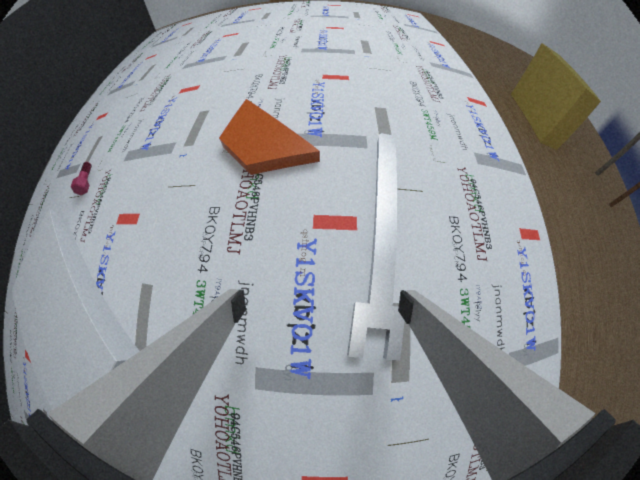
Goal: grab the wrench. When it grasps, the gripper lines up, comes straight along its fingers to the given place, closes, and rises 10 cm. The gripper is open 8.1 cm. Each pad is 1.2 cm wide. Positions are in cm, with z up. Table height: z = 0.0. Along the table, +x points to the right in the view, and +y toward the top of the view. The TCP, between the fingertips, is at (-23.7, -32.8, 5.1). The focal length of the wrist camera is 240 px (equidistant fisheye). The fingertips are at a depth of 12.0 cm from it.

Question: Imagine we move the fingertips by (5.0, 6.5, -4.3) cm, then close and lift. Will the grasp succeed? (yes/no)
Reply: yes

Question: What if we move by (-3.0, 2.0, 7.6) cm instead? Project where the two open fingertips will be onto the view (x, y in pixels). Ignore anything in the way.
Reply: (105, 198) and (368, 185)

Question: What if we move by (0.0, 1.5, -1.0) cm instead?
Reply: (252, 275) and (392, 276)
